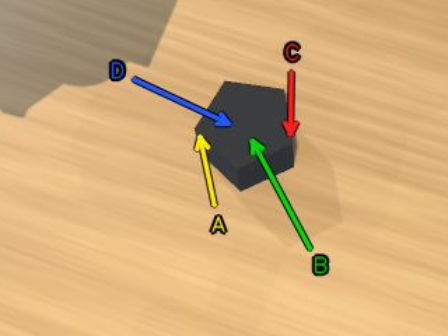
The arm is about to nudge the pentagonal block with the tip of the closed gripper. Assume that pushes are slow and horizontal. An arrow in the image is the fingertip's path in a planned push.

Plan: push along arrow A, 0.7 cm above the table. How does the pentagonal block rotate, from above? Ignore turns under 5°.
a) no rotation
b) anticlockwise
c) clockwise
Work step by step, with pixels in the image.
The push goes from [214, 205] to [200, 137].
In the image, it goes mostly up.
The center of mass is at [248, 134].
The push's line passes left of the center of mass.
Pushing up, left of the center of mass, turns it clockwise.
Answer: c
